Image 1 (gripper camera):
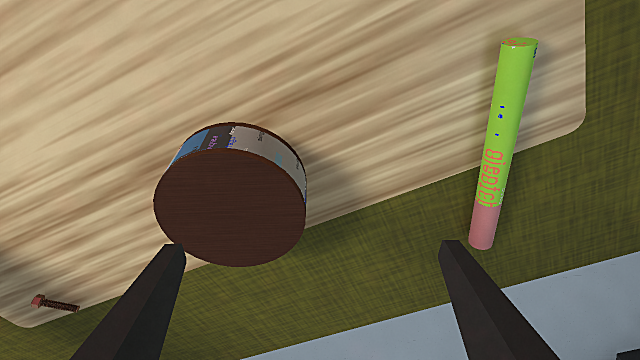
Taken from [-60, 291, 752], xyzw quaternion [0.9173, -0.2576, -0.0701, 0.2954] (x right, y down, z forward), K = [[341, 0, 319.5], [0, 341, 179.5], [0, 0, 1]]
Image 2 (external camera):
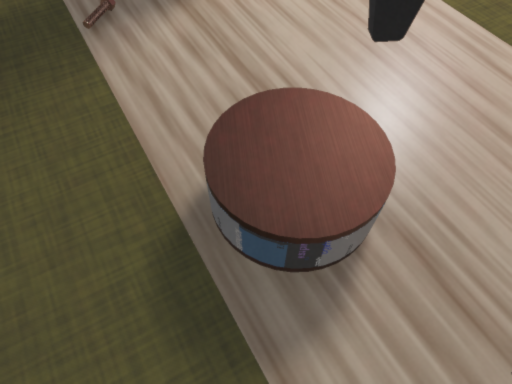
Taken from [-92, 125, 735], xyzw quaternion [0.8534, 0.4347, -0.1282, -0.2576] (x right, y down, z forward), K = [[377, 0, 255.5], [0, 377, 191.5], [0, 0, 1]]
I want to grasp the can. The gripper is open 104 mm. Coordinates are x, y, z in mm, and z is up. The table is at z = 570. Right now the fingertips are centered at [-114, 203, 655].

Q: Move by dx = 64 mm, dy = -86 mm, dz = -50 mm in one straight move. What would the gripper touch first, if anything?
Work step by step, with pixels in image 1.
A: Path of the gripper's tip: [313, 249] to [477, 231]
Height above the table: 85 mm to 35 mm
Nothing is in the way.
Answer: Nothing
